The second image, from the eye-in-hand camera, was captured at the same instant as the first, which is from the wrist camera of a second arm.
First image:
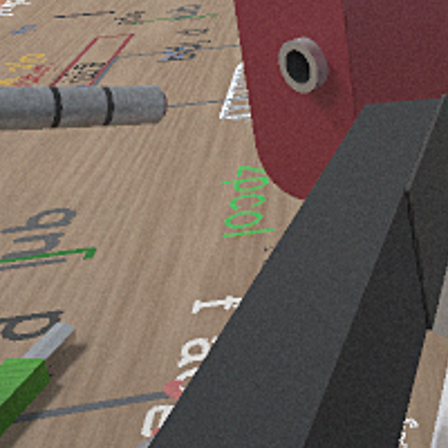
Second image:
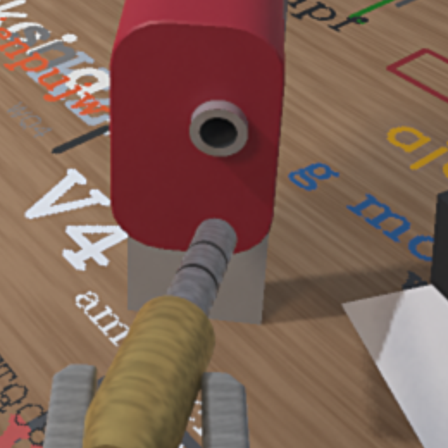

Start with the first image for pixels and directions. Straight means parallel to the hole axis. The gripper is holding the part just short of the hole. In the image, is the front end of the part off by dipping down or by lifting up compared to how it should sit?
down
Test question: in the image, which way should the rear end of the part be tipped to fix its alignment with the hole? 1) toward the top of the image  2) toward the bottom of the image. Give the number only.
2
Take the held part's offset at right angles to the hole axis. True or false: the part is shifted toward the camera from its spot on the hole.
True
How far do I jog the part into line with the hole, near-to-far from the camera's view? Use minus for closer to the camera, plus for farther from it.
+2 mm
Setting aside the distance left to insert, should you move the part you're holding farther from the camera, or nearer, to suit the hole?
Farther
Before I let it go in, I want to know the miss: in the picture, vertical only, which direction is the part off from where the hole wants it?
Up
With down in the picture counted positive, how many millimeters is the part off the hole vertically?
-2 mm
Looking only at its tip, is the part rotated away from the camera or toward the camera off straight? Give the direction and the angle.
Toward the camera, 2°
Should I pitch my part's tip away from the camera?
Yes.
